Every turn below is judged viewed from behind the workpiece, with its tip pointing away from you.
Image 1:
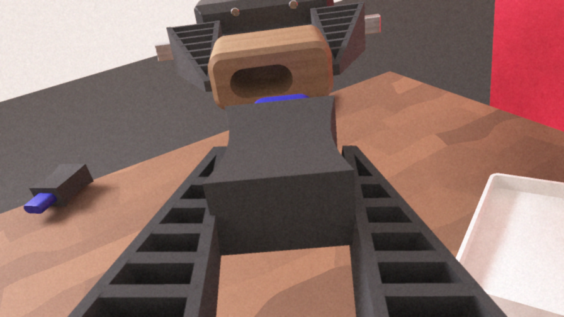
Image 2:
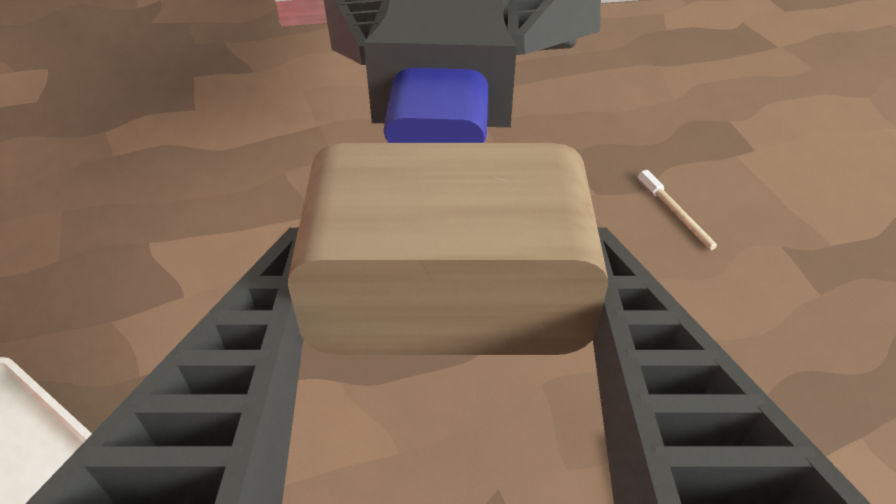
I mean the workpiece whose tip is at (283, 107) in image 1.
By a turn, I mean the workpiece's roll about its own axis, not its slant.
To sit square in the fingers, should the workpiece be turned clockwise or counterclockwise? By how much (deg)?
6° clockwise
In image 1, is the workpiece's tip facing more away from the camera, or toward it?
away
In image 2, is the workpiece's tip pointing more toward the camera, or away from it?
toward
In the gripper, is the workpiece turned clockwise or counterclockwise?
counterclockwise
